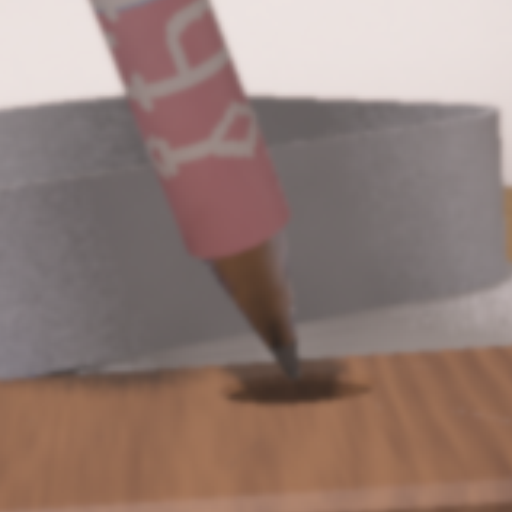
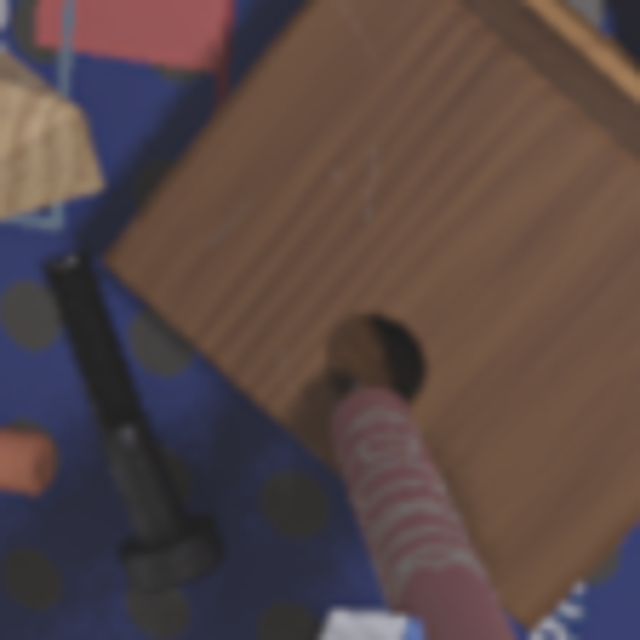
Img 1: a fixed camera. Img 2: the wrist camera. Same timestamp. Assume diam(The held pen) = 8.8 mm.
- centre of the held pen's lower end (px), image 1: (295,377)
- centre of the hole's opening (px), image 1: (298,388)
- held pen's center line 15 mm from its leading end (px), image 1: (233,217)
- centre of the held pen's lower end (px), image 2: (357,386)
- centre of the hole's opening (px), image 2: (373,365)
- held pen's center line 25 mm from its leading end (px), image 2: (386,464)
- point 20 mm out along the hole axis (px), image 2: (325,421)
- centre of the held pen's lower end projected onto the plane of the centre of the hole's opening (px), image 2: (357,385)
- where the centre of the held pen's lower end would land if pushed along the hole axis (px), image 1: (295,380)
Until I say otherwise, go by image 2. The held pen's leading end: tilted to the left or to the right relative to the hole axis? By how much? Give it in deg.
22 deg left
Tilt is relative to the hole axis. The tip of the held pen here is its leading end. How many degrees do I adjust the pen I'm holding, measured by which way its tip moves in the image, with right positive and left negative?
22°
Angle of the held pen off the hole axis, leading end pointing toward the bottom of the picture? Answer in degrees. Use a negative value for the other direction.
-1
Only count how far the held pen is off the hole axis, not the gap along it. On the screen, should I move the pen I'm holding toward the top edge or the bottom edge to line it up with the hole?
top
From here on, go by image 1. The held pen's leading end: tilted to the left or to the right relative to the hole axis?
right
